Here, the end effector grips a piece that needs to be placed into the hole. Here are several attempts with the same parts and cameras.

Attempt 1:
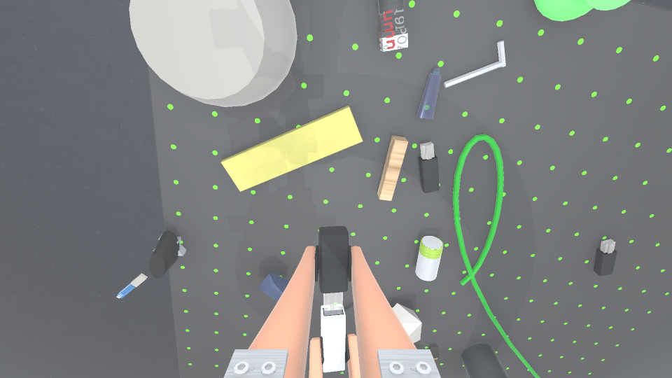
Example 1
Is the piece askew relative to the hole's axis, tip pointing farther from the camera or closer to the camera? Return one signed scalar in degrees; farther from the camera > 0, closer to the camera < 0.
0
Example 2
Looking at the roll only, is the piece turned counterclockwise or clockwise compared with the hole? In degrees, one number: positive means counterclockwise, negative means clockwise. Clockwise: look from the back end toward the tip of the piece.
0
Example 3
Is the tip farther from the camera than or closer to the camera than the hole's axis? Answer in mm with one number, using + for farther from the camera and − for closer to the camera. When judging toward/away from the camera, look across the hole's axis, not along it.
0.1
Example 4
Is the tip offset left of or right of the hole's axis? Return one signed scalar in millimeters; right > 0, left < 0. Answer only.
-0.1
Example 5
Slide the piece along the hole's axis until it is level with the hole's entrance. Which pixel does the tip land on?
(333, 311)
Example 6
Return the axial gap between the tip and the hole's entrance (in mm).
3.0

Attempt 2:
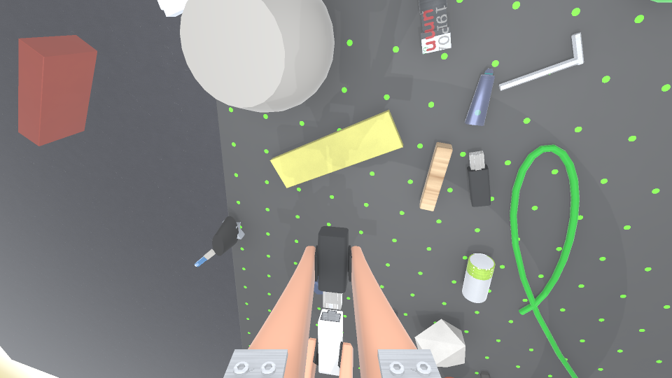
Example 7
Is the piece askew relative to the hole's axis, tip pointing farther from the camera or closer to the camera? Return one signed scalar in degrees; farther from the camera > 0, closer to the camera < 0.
2
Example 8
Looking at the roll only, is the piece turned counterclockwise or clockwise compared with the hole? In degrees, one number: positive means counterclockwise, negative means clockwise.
0
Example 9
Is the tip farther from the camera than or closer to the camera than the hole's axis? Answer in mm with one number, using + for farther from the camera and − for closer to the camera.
-0.9
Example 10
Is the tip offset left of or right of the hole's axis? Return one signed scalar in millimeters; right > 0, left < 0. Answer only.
1.4
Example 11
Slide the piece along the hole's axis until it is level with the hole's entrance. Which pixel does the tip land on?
(332, 317)
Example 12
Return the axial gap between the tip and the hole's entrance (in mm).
9.8

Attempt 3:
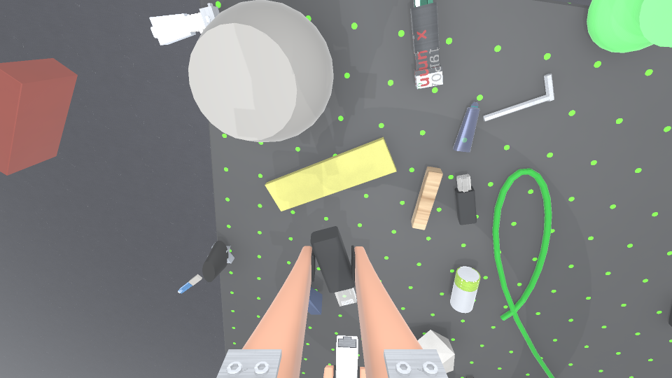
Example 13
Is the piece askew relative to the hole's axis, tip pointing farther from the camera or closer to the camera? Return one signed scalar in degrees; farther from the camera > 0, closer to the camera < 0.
9
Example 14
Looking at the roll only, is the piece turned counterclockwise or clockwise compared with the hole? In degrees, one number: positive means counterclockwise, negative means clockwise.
3
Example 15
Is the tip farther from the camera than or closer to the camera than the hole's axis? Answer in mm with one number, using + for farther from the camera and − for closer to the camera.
0.1
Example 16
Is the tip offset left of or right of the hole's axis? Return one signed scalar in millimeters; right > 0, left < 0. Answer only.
0.0
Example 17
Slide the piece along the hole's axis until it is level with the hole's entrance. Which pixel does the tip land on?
(347, 343)
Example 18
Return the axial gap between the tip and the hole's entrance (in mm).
33.8
